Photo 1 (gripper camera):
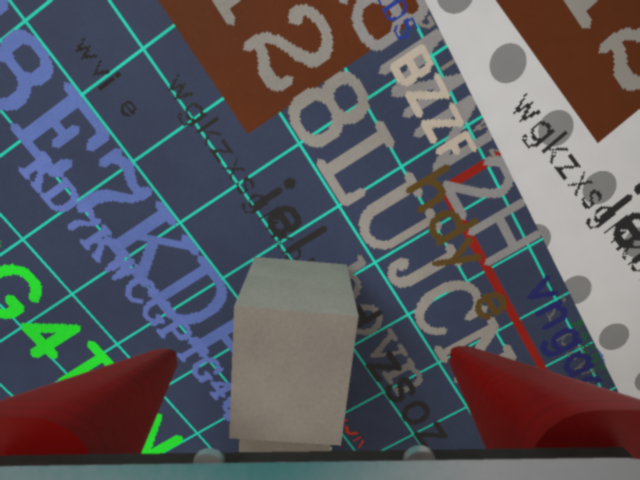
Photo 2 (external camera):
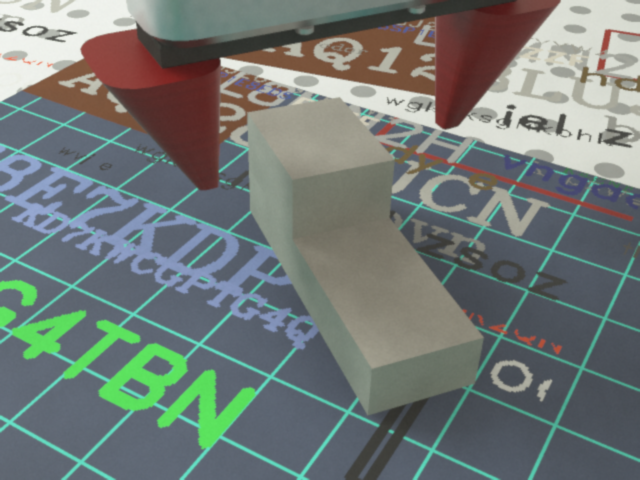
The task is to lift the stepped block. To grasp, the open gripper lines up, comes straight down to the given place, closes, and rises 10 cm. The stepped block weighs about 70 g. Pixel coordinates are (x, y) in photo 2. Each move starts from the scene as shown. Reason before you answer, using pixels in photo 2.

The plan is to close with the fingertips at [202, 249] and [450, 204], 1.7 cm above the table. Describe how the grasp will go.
Way in: clear.
The fingers overlap it by 2.0 cm from their tips.
Width at the pads: 3.1 cm
Once gripped, the pads press on it head-on.
Weight: about 70 g
Center of mass: [338, 230], 0.1 cm horizontally from the middle of where it's gripped
The pads can hold that.
Answer: It's held firmly, and lifts cleanly.

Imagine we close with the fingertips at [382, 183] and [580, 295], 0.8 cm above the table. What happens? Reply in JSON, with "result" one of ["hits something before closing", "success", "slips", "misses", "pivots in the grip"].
Way in: a finger hits the stepped block at [343, 101].
Answer: {"result": "hits something before closing"}
